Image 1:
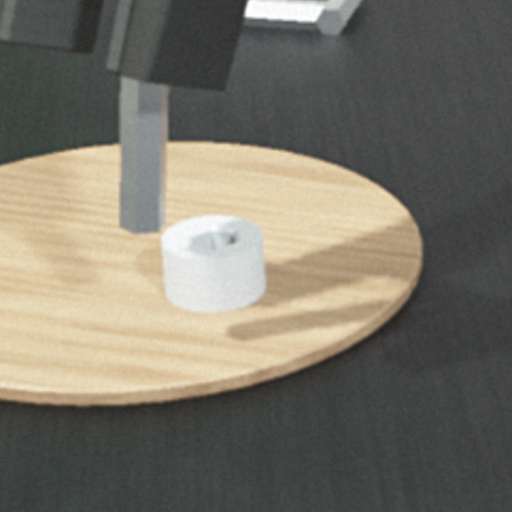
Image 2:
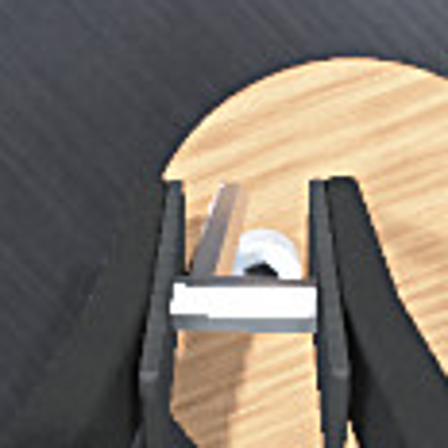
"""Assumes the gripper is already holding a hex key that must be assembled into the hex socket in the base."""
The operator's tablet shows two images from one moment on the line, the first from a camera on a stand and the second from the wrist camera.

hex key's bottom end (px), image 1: [142, 227]
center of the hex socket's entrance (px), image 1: [212, 237]
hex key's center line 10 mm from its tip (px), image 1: [143, 149]
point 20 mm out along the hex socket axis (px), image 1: [203, 92]
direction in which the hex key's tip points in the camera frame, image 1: [-0.13, 0.92, 0.38]
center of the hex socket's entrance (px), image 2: [262, 282]
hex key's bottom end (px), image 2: [231, 196]
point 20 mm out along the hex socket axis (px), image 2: [259, 335]
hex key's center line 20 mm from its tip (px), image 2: [216, 247]
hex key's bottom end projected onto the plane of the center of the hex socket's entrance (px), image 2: [234, 182]
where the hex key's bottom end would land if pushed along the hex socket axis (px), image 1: [147, 291]

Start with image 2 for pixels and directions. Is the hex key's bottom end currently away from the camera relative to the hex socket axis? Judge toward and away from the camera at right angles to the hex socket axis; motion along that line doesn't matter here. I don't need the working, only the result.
no

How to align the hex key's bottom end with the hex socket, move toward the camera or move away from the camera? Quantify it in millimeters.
away, 14.8 mm

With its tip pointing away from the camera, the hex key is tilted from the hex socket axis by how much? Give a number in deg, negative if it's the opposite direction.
-4

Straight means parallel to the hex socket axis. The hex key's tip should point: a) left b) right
a

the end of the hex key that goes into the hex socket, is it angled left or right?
right

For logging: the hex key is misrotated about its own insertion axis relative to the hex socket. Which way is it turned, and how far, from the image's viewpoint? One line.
clockwise 20 degrees

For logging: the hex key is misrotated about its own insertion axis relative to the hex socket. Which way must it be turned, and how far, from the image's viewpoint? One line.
counterclockwise 20 degrees

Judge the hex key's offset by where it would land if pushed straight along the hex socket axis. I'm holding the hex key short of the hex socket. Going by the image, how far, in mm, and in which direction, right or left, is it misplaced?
6.0 mm, left
